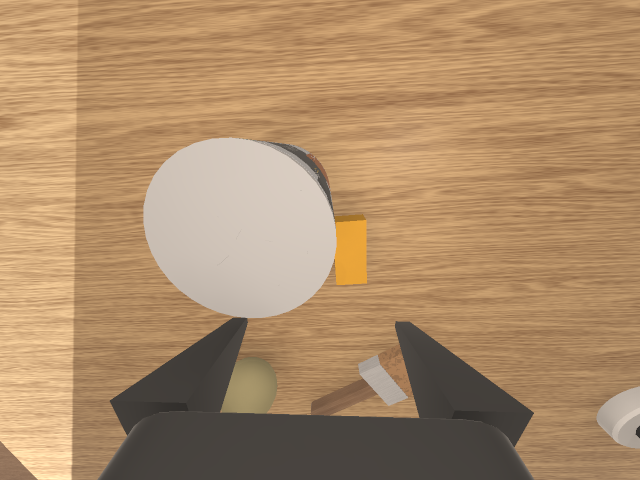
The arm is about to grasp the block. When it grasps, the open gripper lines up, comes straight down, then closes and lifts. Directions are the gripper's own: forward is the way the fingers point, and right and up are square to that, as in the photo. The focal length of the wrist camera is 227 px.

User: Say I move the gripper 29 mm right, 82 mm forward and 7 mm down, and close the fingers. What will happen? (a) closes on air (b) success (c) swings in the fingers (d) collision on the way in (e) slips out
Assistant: b

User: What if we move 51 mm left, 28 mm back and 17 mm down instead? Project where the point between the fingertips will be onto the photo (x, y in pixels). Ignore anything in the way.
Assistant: [213, 389]

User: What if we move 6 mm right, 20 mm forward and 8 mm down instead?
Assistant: [330, 310]

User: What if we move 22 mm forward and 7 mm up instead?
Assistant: [321, 288]

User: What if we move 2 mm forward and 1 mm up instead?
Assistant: [321, 317]

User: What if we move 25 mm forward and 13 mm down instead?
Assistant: [321, 310]

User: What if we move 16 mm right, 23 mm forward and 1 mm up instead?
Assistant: [346, 295]

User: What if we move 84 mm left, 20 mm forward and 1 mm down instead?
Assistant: [192, 298]
